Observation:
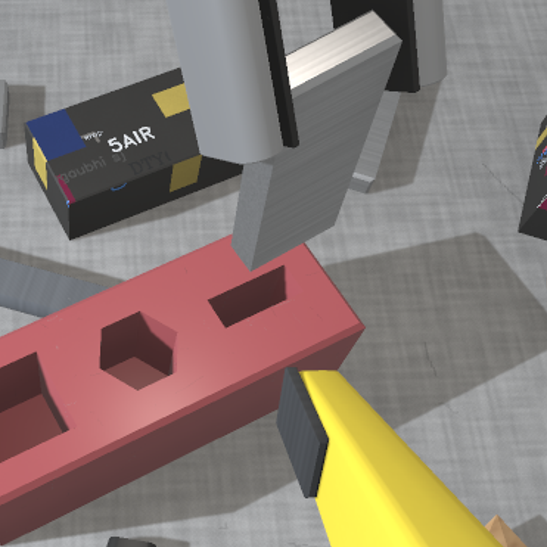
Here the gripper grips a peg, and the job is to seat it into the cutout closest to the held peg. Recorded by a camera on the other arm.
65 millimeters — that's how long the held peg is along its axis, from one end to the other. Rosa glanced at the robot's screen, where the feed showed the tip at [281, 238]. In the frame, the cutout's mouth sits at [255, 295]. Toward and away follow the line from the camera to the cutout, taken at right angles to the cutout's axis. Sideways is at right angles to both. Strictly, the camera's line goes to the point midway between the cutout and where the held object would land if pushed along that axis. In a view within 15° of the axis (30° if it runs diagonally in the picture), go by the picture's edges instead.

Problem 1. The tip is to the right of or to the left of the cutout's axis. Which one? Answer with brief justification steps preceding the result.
Tip at [281, 238], cutout at [255, 295]
Gap along the axis ≈ 31.6 mm
Pushed straight in, it lands at [258, 299]
Its miss has a component of 3.7 px to the right
Scale that way ≈ 3.41 px/mm
Offset = 3.7 / 3.41 = 1.1 mm
Final answer: Right
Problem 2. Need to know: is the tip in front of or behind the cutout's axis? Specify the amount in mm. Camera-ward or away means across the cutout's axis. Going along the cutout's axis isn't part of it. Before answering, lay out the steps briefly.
Tip at [281, 238], cutout at [255, 295]
Gap along the axis ≈ 31.6 mm
Pushed straight in, it lands at [258, 299]
Its miss has a component of 2.8 px toward the viewer
Scale that way ≈ 2.92 px/mm
Offset = 2.8 / 2.92 = 1.0 mm
Final answer: In front, 1.0 mm
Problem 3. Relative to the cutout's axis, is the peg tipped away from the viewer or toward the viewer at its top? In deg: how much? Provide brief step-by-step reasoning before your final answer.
If it were straight, the peg would be seen about 36° from end-on
It's seen about 33° from end-on
Its top leans 36 - 33 = 3° toward the viewer, so its tip points away from the viewer
Final answer: Toward, 3°
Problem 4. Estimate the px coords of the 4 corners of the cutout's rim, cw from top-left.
[207, 300], [284, 264], [303, 291], [225, 328]
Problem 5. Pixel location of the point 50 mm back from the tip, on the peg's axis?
[317, 104]
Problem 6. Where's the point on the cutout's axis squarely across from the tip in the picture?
[278, 234]
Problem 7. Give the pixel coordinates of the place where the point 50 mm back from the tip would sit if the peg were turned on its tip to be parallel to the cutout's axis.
[336, 96]
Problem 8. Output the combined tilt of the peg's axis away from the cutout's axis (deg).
5°
